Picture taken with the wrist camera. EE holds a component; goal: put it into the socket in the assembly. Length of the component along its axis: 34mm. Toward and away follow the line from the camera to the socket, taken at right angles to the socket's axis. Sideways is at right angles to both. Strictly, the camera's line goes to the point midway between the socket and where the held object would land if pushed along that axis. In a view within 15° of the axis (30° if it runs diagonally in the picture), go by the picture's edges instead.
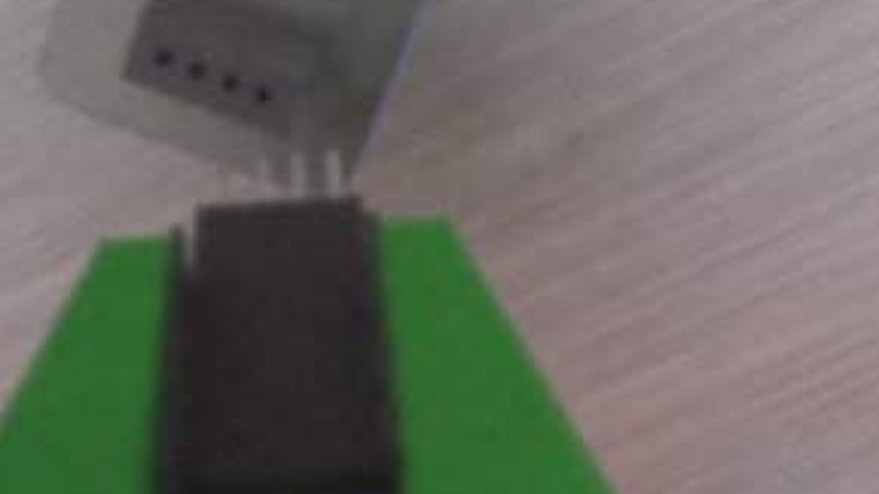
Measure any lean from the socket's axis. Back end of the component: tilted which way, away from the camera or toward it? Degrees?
Away from the camera, 12°
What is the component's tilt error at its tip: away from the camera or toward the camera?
The tip is off by 12° toward the camera.
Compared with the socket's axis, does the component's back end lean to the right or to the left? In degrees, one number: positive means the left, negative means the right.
-9
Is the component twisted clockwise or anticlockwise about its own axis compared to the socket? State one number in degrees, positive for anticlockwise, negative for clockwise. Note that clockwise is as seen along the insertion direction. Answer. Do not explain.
24
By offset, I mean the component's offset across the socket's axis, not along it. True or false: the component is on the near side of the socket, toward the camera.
False
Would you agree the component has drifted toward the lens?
No
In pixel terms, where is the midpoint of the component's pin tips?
[280, 158]
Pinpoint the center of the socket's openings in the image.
[213, 77]
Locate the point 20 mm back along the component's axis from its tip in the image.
[282, 333]
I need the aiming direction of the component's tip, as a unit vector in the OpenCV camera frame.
[-0.07, -0.57, 0.82]
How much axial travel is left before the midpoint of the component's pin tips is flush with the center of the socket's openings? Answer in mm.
3.9 mm
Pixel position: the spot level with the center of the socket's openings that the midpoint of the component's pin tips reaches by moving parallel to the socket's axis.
[284, 142]
